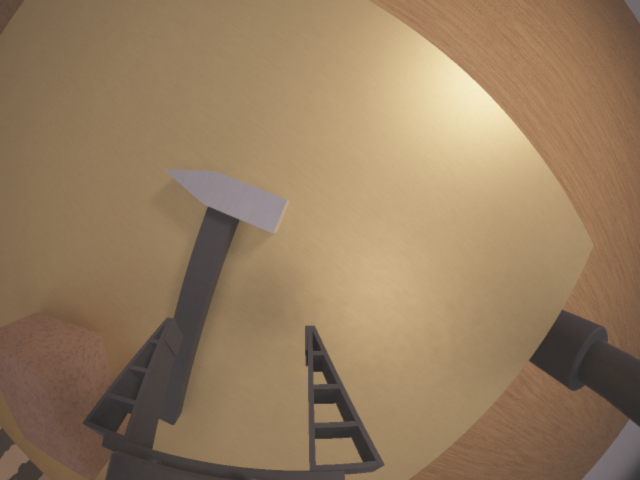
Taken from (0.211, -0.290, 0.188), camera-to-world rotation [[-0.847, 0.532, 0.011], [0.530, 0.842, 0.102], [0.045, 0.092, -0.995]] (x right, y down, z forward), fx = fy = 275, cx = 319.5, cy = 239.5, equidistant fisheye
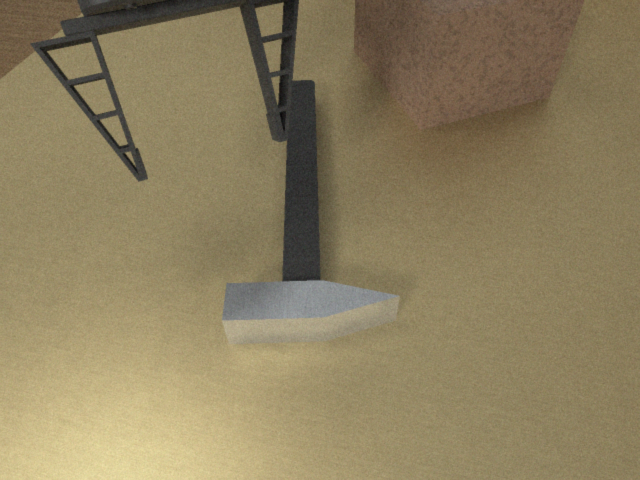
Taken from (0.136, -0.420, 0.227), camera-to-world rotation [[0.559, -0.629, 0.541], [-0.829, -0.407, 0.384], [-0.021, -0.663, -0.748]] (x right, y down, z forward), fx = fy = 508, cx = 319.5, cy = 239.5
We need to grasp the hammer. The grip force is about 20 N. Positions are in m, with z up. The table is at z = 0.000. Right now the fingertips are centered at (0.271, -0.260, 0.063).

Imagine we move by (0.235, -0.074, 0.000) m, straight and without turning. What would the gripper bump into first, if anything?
The box

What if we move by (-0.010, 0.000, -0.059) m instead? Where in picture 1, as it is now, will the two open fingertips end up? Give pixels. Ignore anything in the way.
(223, 289) and (317, 291)

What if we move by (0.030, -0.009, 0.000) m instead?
(136, 335) and (246, 347)
